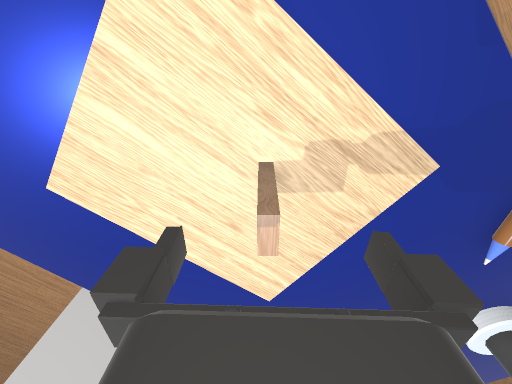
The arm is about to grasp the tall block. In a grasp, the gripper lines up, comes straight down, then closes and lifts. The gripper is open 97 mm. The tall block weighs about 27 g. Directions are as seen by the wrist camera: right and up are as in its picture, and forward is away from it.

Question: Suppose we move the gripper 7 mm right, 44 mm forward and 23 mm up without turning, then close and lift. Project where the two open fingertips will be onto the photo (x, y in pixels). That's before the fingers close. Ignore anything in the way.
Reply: (214, 195) and (347, 198)

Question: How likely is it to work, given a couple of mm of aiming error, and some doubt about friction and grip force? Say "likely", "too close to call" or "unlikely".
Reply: likely

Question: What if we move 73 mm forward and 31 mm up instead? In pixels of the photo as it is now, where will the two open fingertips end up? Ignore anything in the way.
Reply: (212, 186) and (324, 188)

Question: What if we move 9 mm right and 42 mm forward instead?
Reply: (216, 227) and (350, 230)

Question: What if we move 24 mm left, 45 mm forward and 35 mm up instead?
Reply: (171, 178) and (303, 181)
